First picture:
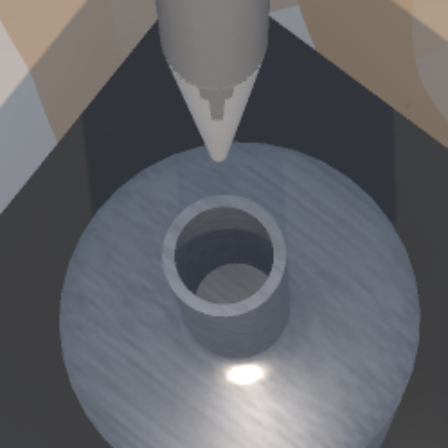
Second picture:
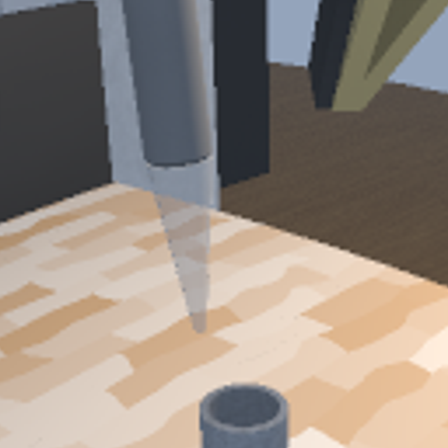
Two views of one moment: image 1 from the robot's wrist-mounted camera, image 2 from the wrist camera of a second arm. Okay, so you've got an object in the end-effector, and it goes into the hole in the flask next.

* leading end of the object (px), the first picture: (218, 153)
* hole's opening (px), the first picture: (224, 255)
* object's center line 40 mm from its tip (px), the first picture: (213, 5)
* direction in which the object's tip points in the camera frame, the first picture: [-0.06, 0.14, 0.99]
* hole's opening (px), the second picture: (243, 406)
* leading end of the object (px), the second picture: (200, 330)
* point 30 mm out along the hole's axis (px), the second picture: (240, 267)
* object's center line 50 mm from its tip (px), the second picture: (165, 55)
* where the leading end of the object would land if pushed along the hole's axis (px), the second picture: (205, 417)
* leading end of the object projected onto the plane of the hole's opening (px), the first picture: (227, 198)

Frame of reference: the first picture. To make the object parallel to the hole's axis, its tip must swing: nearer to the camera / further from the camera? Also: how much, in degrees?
further, 2 degrees

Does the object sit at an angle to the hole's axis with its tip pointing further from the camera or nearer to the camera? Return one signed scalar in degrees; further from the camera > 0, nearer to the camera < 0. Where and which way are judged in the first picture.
-2

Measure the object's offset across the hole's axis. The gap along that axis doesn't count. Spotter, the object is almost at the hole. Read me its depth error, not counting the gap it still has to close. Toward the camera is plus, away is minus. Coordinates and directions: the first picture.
-8.0 mm

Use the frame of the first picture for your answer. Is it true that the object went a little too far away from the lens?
Yes

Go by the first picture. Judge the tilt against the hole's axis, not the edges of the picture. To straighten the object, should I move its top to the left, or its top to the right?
Top to the left

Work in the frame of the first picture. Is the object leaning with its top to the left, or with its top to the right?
Top to the right

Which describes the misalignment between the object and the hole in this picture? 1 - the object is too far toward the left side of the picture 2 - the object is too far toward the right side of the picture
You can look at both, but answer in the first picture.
2

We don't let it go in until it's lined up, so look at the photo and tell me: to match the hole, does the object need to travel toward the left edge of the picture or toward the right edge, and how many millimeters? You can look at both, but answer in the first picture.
Toward the left edge, 2.4 mm
